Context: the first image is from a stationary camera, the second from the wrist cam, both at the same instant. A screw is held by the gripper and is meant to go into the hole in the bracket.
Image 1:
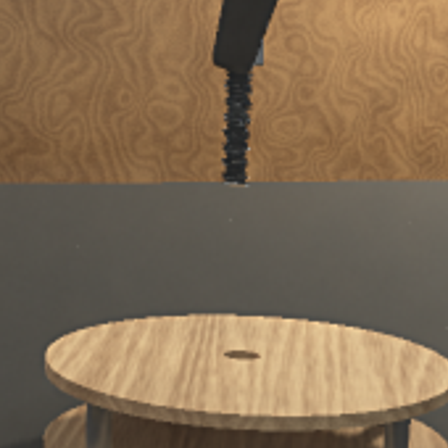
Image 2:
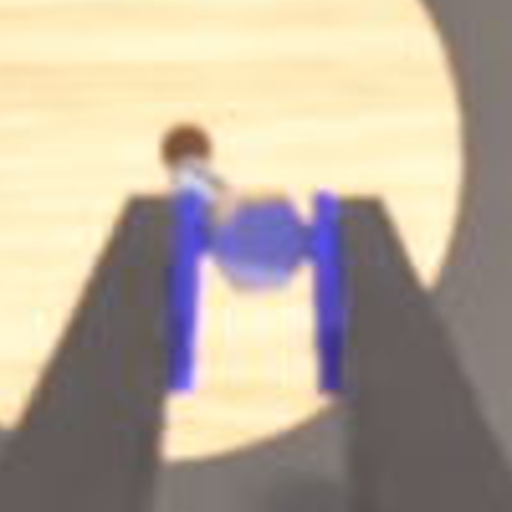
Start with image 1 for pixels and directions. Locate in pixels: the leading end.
(234, 185)
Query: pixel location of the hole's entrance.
(241, 355)
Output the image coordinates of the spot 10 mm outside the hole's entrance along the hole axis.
(244, 307)
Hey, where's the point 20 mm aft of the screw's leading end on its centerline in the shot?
(238, 83)
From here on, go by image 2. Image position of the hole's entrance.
(186, 150)
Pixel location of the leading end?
(191, 185)
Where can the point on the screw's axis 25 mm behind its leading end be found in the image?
(253, 237)
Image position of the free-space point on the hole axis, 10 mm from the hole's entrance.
(193, 165)
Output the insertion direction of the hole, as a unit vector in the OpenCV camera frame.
[-0.19, -0.29, 0.94]
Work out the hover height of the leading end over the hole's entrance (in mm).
35.1 mm
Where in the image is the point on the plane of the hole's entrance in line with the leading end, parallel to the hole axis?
(168, 127)
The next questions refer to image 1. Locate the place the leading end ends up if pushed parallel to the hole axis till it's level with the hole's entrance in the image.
(226, 356)
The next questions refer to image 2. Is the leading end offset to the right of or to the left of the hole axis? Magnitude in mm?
left, 2.3 mm
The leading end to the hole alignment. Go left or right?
right
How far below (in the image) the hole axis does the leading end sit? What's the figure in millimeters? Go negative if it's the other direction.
-3.1
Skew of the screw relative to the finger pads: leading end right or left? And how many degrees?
left, 16°
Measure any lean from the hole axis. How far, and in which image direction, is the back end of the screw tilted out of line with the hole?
9° to the right
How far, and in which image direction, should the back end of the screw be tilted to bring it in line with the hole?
9° to the left
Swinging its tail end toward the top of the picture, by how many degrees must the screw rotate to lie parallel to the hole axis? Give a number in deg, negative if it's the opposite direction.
-1
